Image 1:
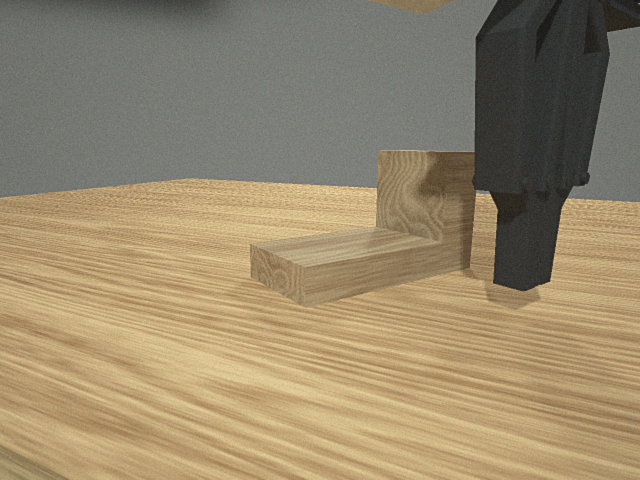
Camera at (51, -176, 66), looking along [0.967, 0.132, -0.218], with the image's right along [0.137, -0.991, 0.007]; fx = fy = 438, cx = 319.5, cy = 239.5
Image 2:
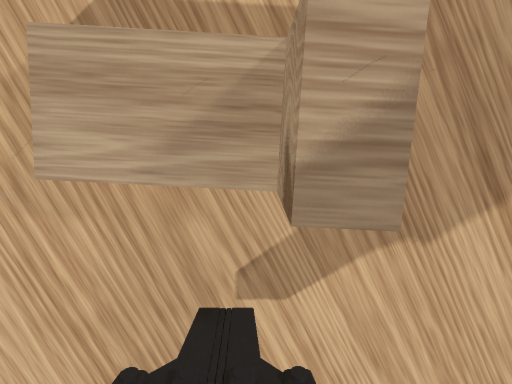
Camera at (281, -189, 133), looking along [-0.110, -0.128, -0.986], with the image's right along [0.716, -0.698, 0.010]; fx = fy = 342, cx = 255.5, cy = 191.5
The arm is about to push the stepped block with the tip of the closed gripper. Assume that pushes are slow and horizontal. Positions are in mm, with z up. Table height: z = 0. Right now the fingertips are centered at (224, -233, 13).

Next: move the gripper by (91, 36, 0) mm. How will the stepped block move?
It slides, and turns counterclockwise by about 40° (seen from above).

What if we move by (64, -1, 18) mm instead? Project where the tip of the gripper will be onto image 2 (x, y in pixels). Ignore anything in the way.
(370, 224)
